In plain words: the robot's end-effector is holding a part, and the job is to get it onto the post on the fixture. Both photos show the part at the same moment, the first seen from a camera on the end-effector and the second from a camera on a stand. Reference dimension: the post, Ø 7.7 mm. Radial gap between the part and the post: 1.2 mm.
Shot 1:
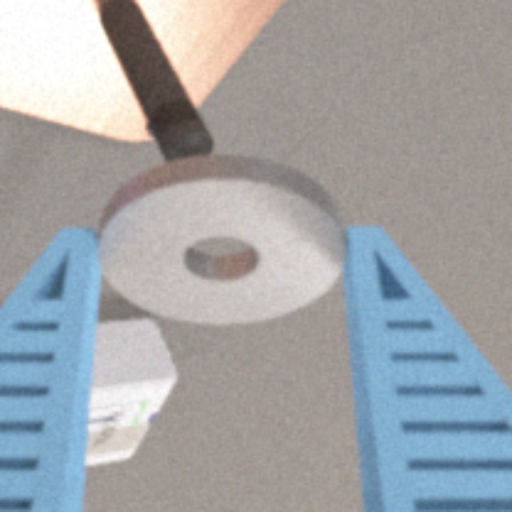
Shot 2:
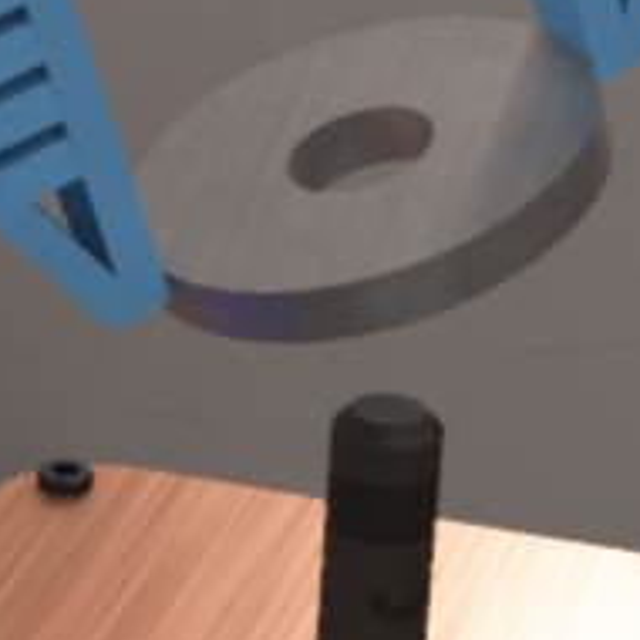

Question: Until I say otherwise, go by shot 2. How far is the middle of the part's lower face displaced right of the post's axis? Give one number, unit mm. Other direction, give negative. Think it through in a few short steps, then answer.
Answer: Leading end at (377, 202), post at (389, 409)
Gap along the axis ≈ 14.9 mm
Pushed straight on, it lands at (362, 407)
Its miss has a component of 26.5 px left
Scale that way ≈ 14.83 px/mm
Offset = 26.5 / 14.83 = 1.8 mm
Answer: -1.8
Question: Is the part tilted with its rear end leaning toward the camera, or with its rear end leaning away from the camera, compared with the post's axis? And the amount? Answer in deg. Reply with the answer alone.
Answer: toward, 10°
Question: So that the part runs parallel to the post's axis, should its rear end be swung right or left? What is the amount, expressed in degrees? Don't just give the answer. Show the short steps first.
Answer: Leading end at (377, 202)
10 mm back along its center line: (336, 76)
If it were straight, that would be at (388, 61)
The difference has a component of 50.6 px left
At about 15.29 px/mm, that's 50.6 / 15.29 = 3.3 mm
Its rear end leans asin(3.3 / 10) = 19° that way, so its leading end points right
Answer: right, 19°
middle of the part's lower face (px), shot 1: (221, 233)
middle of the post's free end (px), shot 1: (192, 157)
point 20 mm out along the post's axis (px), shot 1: (246, 262)
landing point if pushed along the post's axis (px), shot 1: (182, 156)
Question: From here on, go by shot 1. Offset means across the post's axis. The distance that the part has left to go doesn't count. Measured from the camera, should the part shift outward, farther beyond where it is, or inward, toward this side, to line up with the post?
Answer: Outward
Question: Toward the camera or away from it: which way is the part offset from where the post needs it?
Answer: Toward
